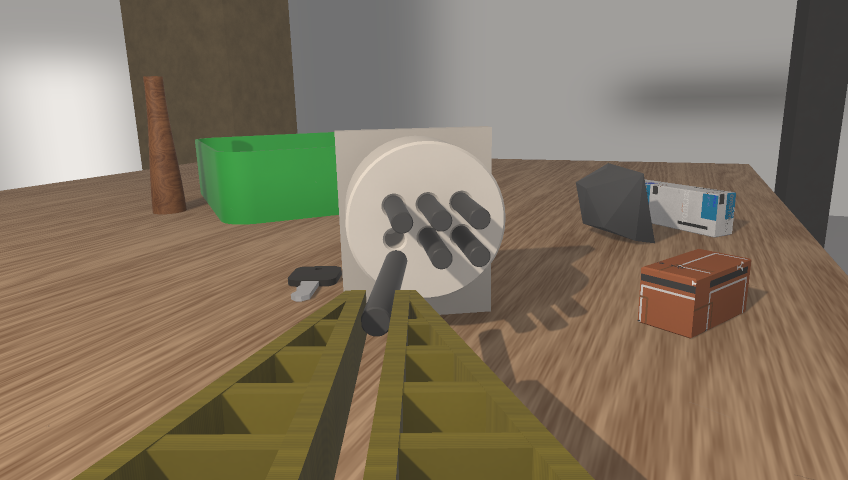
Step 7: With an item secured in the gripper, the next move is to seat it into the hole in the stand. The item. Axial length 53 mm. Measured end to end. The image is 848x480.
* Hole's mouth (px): [395, 239]
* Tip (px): [396, 260]
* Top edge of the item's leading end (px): [396, 249]
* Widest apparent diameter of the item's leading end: 22 px
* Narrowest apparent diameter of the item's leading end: 21 px
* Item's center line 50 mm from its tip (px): [377, 317]
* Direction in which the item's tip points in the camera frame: [0.04, -0.21, 0.98]
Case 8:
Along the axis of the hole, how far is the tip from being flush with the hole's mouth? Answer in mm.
Can't tell exactly from nearly end-on: probably 21 to 43 mm. A side view would settle it.
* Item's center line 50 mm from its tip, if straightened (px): [416, 321]
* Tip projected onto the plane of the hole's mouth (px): [388, 238]
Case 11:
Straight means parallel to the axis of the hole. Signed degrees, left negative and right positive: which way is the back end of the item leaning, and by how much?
-10°
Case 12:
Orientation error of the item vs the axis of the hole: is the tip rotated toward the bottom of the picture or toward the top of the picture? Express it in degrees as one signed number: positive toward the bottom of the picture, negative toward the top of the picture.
1
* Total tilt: 10°
